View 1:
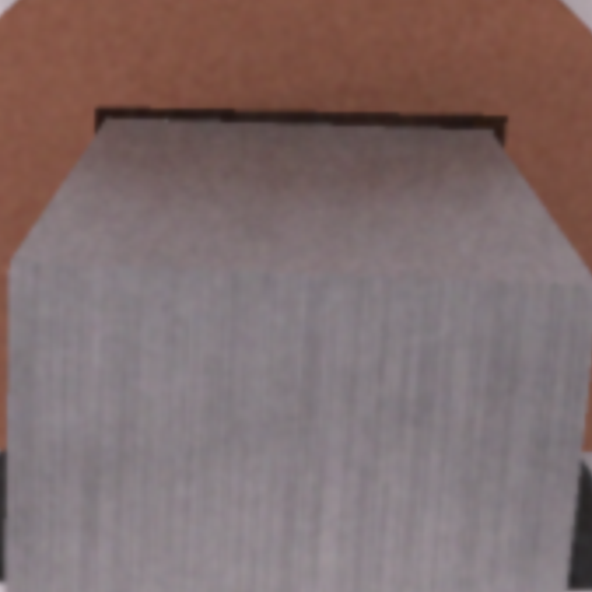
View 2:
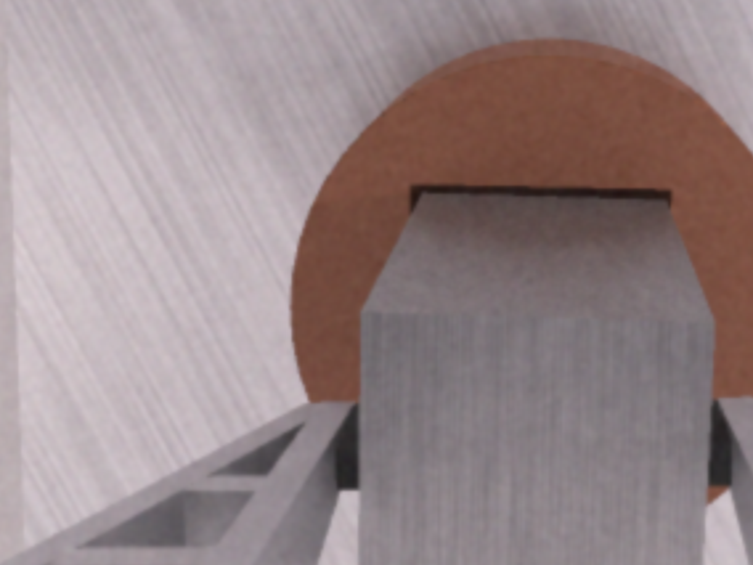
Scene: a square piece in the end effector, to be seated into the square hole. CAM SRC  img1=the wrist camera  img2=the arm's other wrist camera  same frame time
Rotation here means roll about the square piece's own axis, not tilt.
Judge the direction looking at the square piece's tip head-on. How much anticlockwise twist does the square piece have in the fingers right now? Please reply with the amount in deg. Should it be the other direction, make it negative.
3
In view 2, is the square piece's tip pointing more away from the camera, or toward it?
Away
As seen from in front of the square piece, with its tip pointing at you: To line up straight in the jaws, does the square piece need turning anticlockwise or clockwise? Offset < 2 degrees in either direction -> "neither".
Clockwise
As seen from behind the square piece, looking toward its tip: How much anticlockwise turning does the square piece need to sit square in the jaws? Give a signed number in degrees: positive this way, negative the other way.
3
